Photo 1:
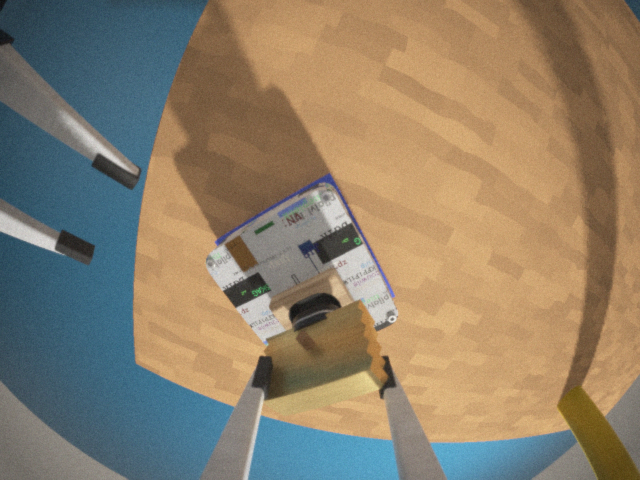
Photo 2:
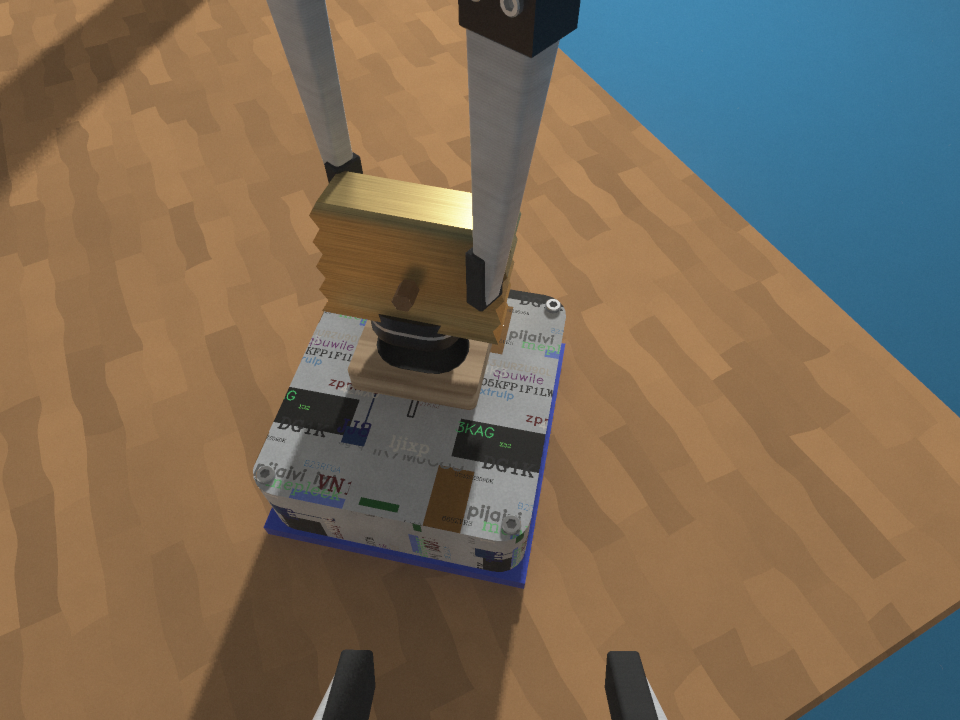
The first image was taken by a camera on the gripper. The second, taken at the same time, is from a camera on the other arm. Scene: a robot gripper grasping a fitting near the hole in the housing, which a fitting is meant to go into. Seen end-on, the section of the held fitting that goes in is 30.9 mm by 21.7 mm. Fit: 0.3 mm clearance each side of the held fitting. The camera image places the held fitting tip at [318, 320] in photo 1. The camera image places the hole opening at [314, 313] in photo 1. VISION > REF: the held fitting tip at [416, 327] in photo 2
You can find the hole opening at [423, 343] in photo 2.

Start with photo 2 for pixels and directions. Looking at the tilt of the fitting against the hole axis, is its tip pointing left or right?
left
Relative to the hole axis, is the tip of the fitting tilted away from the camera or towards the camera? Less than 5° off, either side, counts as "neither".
towards
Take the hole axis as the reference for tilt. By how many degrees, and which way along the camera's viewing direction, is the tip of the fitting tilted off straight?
8.3° toward the camera
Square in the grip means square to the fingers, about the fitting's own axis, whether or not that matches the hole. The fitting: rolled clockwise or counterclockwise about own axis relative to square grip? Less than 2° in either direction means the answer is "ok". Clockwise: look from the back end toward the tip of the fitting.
counterclockwise
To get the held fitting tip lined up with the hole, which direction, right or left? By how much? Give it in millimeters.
right, 1.4 mm
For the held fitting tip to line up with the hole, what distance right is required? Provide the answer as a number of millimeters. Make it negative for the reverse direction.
1.4
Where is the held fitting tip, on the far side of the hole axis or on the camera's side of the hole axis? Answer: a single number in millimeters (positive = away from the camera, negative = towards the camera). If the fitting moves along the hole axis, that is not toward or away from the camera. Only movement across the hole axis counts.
1.9
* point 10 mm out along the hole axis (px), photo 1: [314, 323]
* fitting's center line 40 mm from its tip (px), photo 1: [321, 380]
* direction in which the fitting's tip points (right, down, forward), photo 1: [-0.03, -0.48, 0.88]
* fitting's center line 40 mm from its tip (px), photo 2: [417, 228]
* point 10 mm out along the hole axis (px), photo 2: [420, 326]
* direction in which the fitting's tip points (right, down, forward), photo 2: [-0.08, 0.69, 0.72]
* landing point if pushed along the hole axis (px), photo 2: [418, 340]
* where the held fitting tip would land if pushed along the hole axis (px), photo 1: [318, 313]
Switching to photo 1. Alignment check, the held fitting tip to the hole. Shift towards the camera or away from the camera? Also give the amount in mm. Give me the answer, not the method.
0.0 mm
